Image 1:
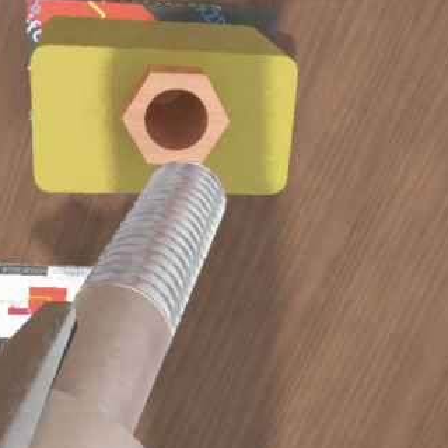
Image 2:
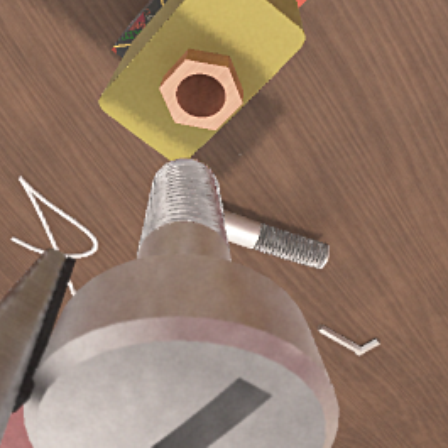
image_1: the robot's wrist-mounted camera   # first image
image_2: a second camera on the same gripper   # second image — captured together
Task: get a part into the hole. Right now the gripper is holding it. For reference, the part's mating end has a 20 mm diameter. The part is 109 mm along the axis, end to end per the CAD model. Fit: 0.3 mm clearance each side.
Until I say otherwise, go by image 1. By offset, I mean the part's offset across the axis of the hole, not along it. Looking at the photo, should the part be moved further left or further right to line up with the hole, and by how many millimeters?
Further right, 3.7 mm
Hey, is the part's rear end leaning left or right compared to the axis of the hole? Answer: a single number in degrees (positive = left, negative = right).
21
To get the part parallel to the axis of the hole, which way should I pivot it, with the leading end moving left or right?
left
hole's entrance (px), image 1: [176, 120]
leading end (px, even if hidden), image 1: [187, 195]
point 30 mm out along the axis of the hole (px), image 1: [186, 147]
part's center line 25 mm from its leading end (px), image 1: [160, 247]
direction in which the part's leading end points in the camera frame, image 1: [0.15, -0.47, 0.87]
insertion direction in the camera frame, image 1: [-0.19, -0.38, 0.90]
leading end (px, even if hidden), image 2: [185, 187]
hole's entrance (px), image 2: [200, 96]
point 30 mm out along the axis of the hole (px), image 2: [192, 133]
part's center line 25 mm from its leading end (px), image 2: [185, 216]
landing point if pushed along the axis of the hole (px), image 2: [205, 89]
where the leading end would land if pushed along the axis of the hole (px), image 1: [164, 121]
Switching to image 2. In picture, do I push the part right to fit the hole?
No
